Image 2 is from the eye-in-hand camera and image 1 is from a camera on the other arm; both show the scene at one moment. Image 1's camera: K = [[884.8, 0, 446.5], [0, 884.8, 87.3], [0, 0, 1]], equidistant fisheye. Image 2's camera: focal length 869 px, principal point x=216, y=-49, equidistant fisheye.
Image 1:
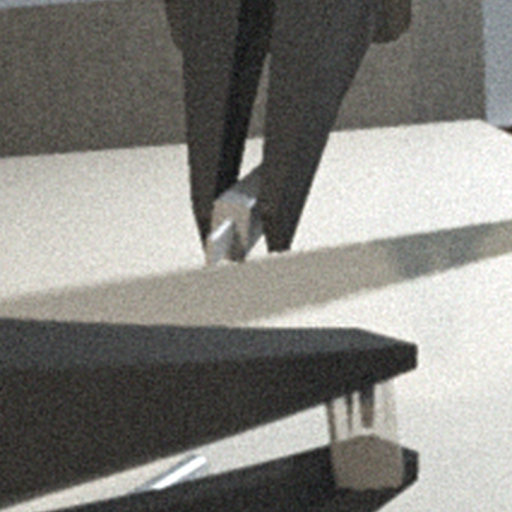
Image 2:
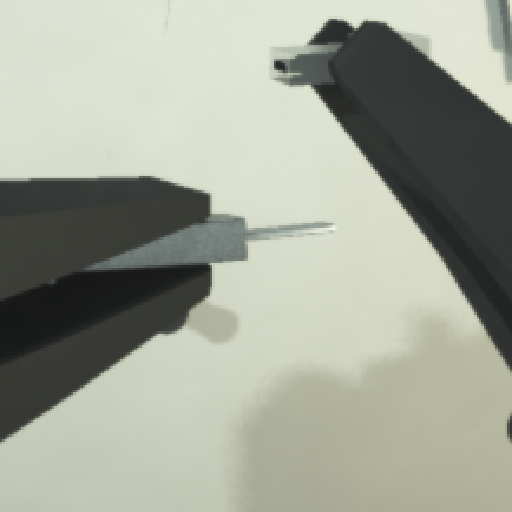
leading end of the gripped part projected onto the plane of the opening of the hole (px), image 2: x=329, y=226

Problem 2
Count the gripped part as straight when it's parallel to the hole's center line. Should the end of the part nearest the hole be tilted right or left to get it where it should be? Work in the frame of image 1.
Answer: right

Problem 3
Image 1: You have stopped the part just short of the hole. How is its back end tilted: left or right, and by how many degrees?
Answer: Right, 2°
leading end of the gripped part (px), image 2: x=328, y=226
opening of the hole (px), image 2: x=279, y=66
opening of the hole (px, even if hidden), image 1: x=367, y=368
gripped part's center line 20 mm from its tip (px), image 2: x=190, y=239
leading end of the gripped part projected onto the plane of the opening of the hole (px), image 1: x=208, y=254
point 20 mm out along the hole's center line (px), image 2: x=154, y=73
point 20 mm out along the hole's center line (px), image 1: x=370, y=321

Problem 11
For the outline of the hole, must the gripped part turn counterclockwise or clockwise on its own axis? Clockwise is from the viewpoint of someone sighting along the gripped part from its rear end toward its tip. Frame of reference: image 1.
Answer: clockwise

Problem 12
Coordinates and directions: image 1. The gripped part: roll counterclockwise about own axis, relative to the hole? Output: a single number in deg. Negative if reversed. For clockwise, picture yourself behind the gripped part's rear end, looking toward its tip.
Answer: 14
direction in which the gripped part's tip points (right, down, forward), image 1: [0.04, 0.07, -1.00]
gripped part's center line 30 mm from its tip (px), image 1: x=248, y=210

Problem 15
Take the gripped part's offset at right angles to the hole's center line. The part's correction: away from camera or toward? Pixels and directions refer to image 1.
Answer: Away from the camera.

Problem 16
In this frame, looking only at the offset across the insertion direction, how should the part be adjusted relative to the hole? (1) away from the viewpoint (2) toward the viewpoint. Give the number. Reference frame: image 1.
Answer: 1

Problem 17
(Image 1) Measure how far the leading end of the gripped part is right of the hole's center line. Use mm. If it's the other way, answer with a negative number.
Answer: -26.0

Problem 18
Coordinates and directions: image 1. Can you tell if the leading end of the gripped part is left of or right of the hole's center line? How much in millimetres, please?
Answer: left, 26.0 mm

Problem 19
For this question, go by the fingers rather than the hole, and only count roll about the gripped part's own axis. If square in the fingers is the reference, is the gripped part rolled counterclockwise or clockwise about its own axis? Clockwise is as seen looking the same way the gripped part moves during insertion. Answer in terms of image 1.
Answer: counterclockwise
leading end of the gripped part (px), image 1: x=209, y=254

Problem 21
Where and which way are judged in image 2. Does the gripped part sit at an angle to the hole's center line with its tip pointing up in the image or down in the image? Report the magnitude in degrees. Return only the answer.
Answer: down, 2°

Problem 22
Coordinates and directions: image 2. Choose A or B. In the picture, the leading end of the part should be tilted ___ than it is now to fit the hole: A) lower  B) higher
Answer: B
